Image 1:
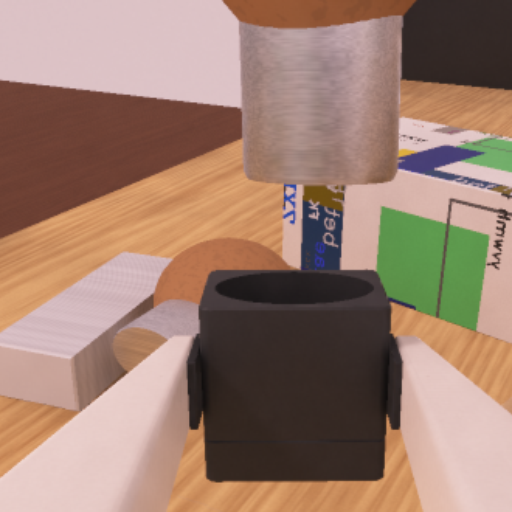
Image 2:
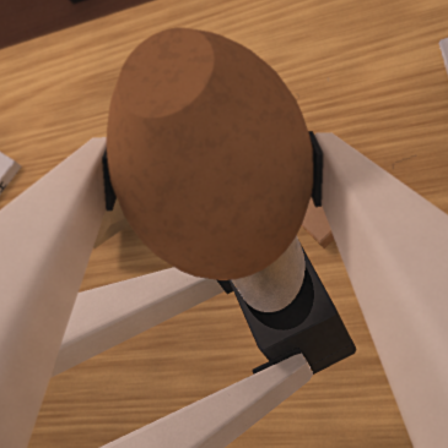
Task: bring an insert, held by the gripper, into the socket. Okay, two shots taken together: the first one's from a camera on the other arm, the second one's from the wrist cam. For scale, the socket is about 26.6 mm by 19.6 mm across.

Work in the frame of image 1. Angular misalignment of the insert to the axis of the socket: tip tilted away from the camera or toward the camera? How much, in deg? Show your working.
If it were straight, the insert would be seen about 81° from end-on
It's seen about 83° from end-on
Its tail end leans 83 - 81 = 2° away from the camera, so its tip points toward the camera
Answer: toward, 2 deg

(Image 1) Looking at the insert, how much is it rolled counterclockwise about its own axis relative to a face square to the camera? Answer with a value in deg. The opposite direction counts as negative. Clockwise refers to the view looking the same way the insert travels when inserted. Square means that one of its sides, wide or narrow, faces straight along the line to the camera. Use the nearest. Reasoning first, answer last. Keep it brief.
Across its tip, its midline runs from (250, 176) to (391, 180)
Square to the camera, that would run from (246, 178) to (393, 177)
So it's rolled about 17° clockwise
Answer: -17

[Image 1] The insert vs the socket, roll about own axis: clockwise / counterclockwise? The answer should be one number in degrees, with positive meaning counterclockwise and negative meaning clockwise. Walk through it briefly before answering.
Across its tip, its midline runs from (250, 176) to (391, 180)
Matched to the socket, that would run from (245, 179) to (392, 177)
So it's rolled about 20° clockwise
Answer: -20

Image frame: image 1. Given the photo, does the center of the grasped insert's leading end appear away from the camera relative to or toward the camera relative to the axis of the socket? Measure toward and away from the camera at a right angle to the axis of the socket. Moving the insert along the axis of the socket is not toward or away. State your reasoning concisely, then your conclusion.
Image 1: tip at (319, 178), socket at (294, 287)
Image 2: tip at (270, 267), socket at (276, 286)
Let g be the gap along the axis, d the offset away from image 1's camera, and s the offset to the right in image 1
s ≈ 4.0 mm
In image 1 it looks 17.4 mm out along the axis: 0.96 g + 0.27 d = 17.4
In image 2 it looks 1.2 mm across the axis (right is positive): 0.99 d - 0.13 s = 1.2
Solving: g = 17.6 mm, d = 1.7 mm
Answer: away

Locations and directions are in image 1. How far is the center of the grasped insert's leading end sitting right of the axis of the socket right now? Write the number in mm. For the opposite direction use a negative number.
4.0
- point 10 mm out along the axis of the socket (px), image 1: (294, 227)
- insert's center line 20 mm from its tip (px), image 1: (319, 44)
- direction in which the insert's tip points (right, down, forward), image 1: [0.01, 0.94, 0.34]
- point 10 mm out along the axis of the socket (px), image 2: (266, 270)
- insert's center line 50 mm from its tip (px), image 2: (208, 151)
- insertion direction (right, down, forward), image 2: [0.35, 0.56, 0.75]
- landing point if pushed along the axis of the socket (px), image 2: (287, 295)
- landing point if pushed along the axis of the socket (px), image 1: (318, 284)

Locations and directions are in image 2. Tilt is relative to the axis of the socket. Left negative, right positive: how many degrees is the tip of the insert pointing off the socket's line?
-2°

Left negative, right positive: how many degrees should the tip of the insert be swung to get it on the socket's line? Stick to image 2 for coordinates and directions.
2°

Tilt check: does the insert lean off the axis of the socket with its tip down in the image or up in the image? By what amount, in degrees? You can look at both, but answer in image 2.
down, 1 deg

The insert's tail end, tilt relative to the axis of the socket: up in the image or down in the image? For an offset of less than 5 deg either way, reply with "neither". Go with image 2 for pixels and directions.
neither
